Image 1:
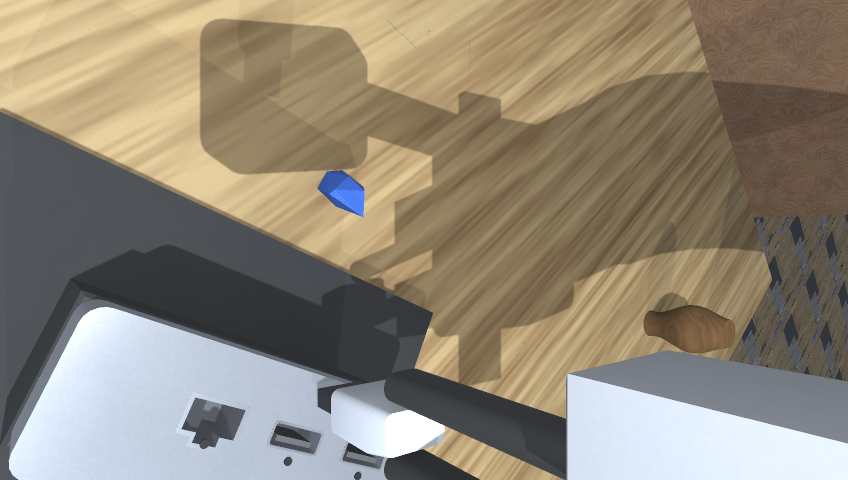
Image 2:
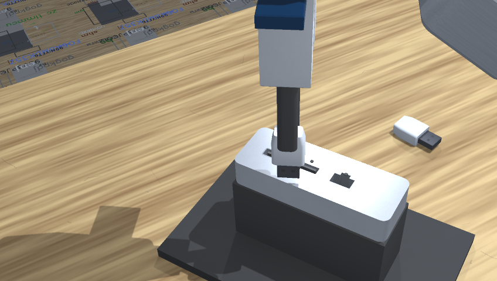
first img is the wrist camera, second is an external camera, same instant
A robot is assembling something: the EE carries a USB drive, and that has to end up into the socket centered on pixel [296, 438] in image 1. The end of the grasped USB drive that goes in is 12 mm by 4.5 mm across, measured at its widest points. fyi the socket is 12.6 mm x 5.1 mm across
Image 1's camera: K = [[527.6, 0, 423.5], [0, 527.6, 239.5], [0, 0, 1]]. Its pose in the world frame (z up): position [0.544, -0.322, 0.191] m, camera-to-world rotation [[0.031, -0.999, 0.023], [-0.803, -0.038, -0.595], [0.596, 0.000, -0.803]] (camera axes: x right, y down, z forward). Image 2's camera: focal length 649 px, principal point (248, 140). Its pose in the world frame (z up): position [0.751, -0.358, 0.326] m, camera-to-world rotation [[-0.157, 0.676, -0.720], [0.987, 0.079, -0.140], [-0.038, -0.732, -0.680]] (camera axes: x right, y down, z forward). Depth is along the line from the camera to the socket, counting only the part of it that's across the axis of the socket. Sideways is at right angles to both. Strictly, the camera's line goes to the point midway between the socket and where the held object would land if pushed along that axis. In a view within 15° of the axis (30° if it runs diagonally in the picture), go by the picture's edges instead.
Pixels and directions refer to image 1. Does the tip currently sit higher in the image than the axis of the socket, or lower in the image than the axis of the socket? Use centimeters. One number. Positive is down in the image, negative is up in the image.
-1.4
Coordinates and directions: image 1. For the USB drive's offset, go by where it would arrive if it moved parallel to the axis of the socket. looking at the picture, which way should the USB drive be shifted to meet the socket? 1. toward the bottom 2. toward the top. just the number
1
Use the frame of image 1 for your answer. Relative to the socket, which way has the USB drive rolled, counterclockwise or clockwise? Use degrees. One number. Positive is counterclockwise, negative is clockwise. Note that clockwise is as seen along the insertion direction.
+24
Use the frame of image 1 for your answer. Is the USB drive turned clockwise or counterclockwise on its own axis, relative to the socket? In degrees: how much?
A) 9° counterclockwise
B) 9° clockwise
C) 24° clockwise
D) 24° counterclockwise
D
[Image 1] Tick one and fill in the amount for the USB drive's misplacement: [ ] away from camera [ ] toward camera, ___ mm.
Away from camera, 2 mm
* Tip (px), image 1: (339, 393)
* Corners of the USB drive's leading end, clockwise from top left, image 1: (316, 388), (360, 380), (360, 398), (317, 407)
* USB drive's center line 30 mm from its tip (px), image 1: (409, 426)
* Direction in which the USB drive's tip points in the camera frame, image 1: [-0.60, 0.01, 0.80]
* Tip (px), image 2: (288, 175)
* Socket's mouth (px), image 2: (307, 167)
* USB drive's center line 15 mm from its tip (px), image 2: (288, 155)
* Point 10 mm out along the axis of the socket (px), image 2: (307, 154)
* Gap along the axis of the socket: 0.3 cm
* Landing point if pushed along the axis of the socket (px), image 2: (288, 179)
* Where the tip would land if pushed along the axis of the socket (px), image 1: (332, 390)
